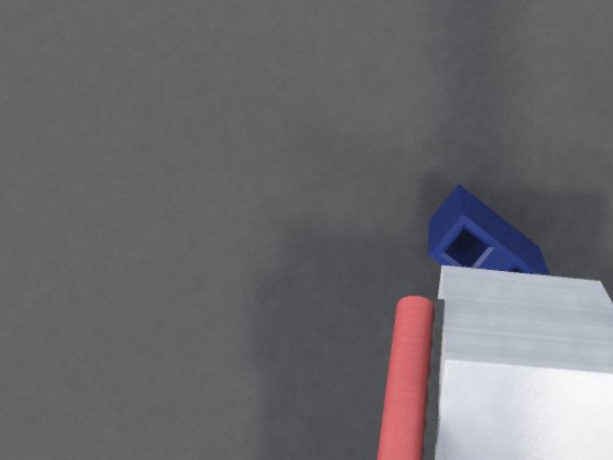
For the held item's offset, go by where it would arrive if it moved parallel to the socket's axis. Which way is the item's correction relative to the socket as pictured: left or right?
Left
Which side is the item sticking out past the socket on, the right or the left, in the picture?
right
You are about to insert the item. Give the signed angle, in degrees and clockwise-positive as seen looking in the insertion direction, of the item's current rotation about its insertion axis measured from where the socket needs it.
-32°
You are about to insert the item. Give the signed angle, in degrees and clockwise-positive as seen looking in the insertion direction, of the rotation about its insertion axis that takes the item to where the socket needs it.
+32°
